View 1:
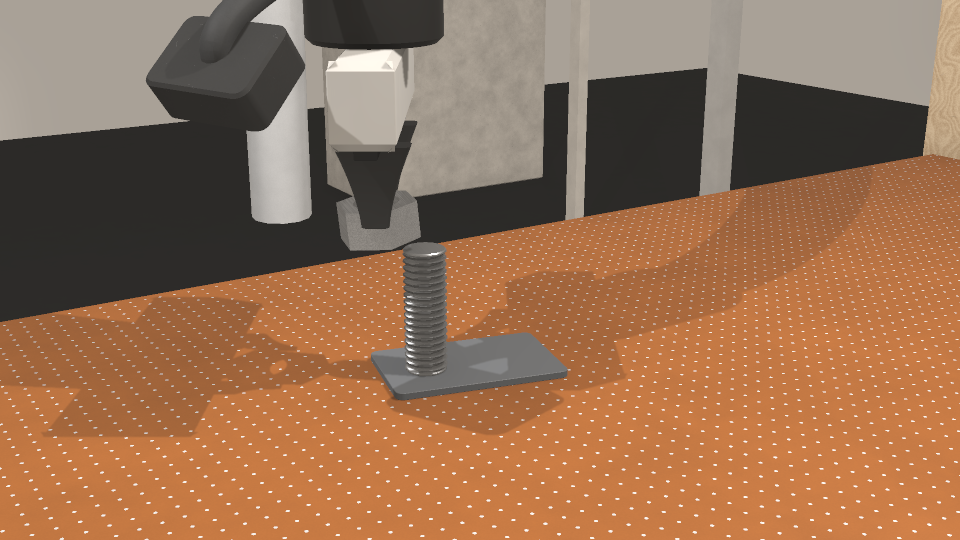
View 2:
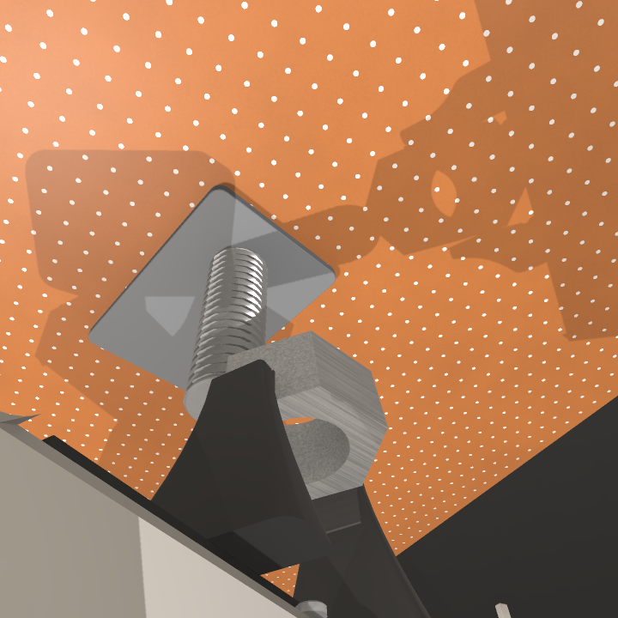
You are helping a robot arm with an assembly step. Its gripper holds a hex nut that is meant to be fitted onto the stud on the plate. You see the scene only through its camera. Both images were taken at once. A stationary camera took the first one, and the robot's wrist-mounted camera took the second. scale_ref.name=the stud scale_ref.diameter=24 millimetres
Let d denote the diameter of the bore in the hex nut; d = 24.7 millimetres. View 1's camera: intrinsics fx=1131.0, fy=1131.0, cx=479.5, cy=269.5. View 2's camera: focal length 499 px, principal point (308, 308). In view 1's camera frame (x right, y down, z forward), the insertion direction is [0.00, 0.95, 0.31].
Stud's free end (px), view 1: (424, 248)
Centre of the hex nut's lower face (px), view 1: (380, 238)
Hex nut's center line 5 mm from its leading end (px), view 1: (379, 229)
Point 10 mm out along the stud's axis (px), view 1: (424, 230)
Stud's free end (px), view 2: (223, 405)
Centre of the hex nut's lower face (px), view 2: (293, 393)
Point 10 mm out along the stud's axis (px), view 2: (220, 433)
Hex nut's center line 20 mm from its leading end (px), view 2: (299, 451)
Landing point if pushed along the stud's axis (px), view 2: (292, 378)
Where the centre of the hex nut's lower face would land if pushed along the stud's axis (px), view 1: (381, 247)
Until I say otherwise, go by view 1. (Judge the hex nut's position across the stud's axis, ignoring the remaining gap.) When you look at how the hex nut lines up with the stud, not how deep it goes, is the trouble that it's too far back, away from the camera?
Yes
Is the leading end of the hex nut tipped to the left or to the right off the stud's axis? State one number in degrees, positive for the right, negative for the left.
5
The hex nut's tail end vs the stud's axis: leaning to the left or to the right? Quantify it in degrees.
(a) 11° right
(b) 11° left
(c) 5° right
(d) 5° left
d
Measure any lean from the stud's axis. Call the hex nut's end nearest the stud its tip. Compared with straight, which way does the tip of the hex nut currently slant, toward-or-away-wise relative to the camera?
Away from the camera
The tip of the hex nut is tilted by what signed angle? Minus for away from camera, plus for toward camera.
-2°
